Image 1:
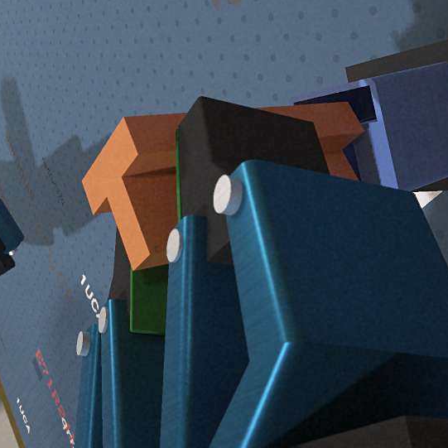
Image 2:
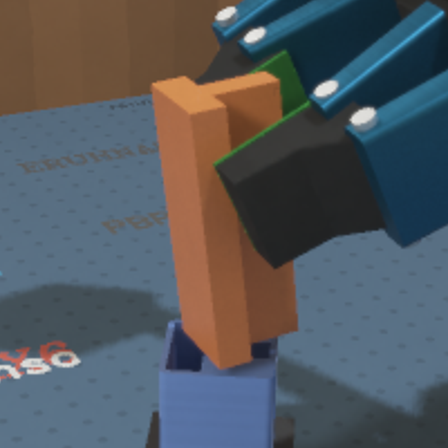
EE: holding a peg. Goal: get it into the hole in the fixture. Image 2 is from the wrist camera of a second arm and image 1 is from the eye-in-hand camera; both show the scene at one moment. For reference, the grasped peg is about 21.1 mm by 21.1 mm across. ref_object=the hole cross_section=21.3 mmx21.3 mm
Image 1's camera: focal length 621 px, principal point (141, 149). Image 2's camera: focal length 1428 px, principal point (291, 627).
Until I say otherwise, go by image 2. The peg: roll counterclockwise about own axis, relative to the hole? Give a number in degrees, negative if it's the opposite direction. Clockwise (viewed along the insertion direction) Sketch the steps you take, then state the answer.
Across its tip, its midline runs from (201, 349) to (292, 324)
Matched to the hole, that would run from (197, 339) to (296, 334)
So it's rolled about 26° counterclockwise
Answer: 26

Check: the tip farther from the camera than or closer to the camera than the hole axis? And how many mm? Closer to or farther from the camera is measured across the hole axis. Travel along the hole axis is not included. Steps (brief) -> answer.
Image 2: tip at (247, 336), hole at (220, 348)
Image 1: tip at (339, 172), hole at (339, 143)
Let g be the gap along the axis, d the offset away from image 2's camera, and s the offset to the right in image 2
s ≈ 5.7 mm
In image 2 it looks 2.5 mm out along the axis: 0.88 g + 0.47 d = 2.5
In image 1 it looks 1.8 mm out along the axis: 0.68 g - 0.73 d + 0.04 s = 1.8
Solving: g = 2.7 mm, d = 0.3 mm
Answer: 0.3 mm farther

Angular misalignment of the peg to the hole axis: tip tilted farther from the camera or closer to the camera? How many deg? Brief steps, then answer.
Tip at (247, 336)
50 mm back along its center line: (222, 99)
If it were straight, that would be at (252, 99)
The difference has a component of 1.2 px farther from the camera
At about 1.8 px/mm, that's 1.2 / 1.8 = 0.7 mm
Its back end leans asin(0.7 / 50) = 1° that way, so its tip points closer to the camera
Answer: 1° closer

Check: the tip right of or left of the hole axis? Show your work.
Tip at (247, 336), hole at (220, 348)
Gap along the axis ≈ 2.7 mm
Pushed straight in, it lands at (246, 348)
Its miss has a component of 26.7 px right
Scale that way ≈ 4.69 px/mm
Offset = 26.7 / 4.69 = 5.7 mm
Answer: right

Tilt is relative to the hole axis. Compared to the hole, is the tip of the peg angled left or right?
Right.

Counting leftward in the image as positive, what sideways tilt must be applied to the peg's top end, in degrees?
-7°
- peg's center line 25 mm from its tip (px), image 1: (246, 185)
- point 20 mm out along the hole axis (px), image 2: (221, 260)
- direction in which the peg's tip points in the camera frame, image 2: [0.07, 0.78, 0.62]
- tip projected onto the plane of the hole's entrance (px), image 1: (347, 169)
